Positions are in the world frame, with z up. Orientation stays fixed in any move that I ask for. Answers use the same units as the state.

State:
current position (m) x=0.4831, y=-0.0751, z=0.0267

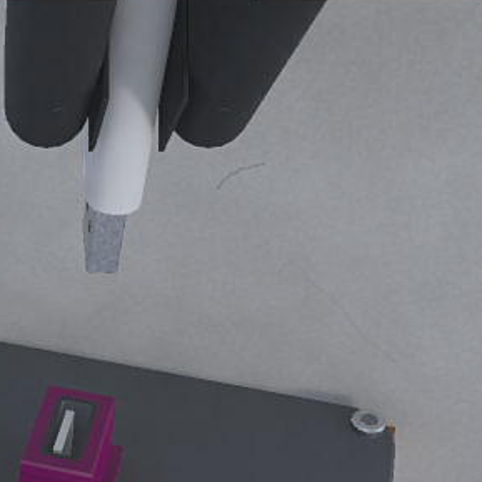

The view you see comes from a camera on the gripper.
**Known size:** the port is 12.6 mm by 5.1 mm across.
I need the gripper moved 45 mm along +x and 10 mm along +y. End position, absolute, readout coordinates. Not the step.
x=0.5281, y=-0.0651, z=0.0267
